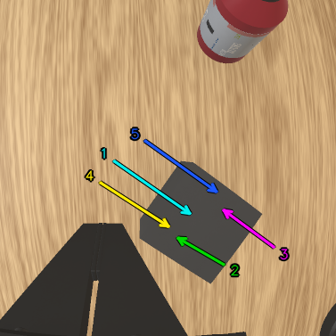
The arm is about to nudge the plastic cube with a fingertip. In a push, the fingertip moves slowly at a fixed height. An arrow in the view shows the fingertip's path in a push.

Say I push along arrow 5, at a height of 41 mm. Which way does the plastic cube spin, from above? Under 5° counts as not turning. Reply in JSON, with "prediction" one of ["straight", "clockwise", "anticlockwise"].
{"prediction": "clockwise"}
